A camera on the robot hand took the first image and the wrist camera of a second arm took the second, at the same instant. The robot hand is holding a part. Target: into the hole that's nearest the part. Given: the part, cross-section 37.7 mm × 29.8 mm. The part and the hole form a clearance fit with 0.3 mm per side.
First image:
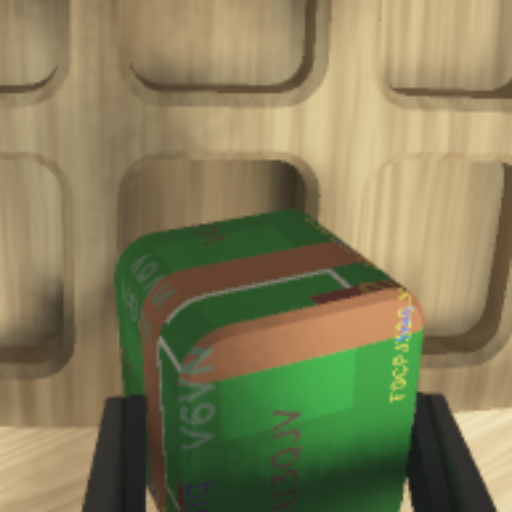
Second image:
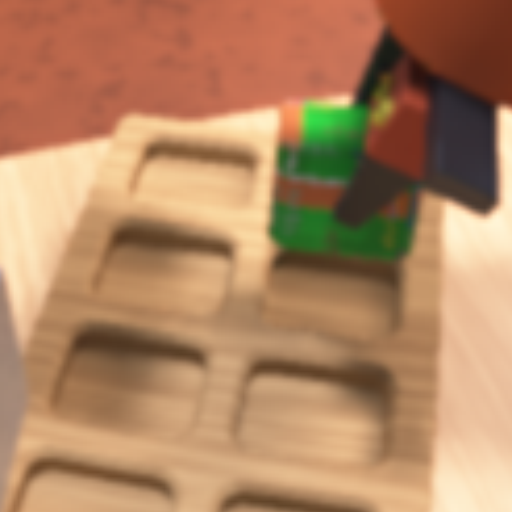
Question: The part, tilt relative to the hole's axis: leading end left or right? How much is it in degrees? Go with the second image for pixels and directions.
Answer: left, 1 deg
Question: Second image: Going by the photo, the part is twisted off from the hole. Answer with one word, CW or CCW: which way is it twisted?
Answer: CCW
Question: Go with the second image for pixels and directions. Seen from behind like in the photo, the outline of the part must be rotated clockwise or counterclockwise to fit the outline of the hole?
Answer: clockwise
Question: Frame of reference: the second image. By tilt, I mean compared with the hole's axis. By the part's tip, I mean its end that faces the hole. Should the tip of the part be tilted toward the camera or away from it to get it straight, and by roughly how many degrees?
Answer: Away from the camera, 14°
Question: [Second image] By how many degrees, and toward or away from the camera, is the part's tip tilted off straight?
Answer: 14 degrees, toward the camera.
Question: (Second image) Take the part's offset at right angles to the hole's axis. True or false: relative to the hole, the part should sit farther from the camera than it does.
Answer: True
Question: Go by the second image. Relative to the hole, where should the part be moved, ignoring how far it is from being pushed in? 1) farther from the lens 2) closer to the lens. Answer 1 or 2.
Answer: 1
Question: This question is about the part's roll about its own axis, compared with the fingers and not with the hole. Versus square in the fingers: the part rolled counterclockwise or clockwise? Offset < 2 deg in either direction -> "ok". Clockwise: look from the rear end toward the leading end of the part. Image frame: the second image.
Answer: counterclockwise
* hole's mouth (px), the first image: (216, 271)
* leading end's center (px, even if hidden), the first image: (221, 342)
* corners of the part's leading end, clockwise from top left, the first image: (116, 242), (312, 208), (306, 422), (134, 464)
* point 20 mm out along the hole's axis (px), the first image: (233, 323)
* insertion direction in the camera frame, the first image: [-0.01, -0.31, 0.95]
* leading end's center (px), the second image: (339, 226)
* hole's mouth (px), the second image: (332, 287)
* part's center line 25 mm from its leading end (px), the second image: (352, 140)
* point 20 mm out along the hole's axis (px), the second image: (339, 238)
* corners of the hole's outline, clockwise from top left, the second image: (274, 241), (401, 259), (395, 338), (258, 318)
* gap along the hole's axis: 27.0 mm
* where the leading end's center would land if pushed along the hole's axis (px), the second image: (329, 294)
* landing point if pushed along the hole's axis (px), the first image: (201, 268)
